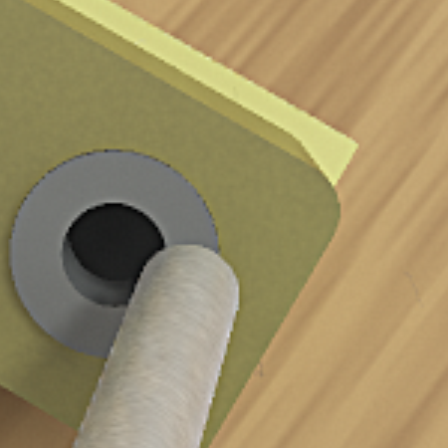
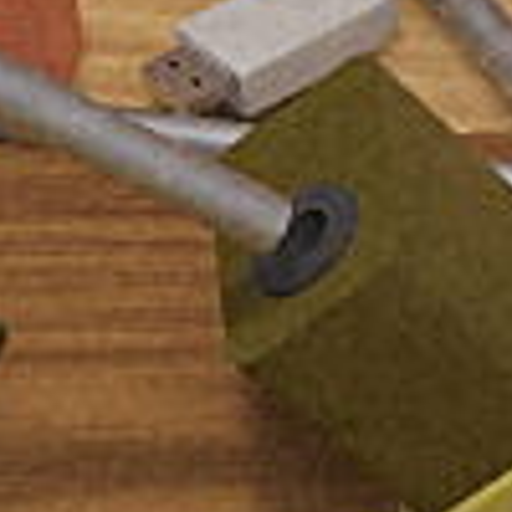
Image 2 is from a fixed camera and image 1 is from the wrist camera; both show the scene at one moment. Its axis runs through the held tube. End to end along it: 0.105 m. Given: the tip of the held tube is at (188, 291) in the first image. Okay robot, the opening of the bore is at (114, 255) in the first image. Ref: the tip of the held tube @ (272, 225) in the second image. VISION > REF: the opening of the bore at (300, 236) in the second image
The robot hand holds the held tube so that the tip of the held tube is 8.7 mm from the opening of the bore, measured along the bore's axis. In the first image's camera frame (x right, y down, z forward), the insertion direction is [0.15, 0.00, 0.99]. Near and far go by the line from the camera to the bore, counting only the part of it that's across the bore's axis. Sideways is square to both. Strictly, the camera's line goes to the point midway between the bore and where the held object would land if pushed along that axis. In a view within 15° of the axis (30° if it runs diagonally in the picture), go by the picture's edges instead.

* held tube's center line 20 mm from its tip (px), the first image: (159, 380)
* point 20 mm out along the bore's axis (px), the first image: (110, 285)
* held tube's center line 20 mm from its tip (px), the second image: (151, 164)
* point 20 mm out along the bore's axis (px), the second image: (206, 154)
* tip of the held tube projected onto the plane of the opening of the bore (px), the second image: (313, 260)
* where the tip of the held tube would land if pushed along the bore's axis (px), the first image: (187, 278)
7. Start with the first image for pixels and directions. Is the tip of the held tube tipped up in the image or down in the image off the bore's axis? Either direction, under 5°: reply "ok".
up
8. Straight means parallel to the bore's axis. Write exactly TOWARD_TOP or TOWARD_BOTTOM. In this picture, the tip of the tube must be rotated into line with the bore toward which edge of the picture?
TOWARD_BOTTOM
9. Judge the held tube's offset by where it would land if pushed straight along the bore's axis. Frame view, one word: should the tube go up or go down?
up
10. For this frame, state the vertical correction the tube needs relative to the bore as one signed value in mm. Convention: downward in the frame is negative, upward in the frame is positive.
+2.0 mm
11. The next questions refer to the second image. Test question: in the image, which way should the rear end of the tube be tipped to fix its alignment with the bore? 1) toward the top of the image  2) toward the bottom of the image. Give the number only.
1
